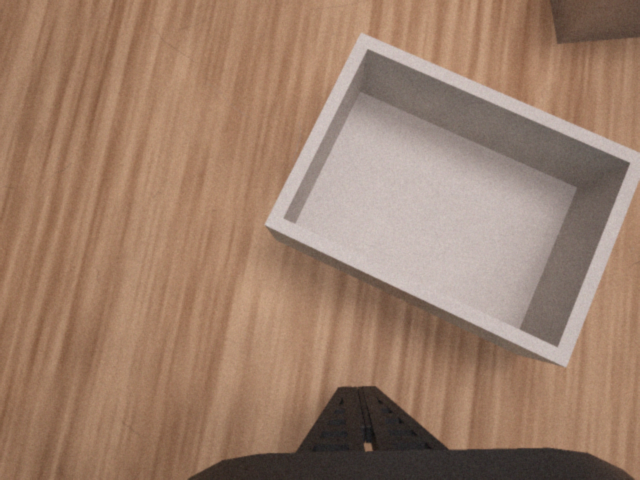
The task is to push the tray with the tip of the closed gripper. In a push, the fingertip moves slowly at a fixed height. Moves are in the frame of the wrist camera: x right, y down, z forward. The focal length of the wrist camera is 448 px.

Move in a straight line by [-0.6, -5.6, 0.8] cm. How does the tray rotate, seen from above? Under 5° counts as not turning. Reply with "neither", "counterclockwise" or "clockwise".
clockwise
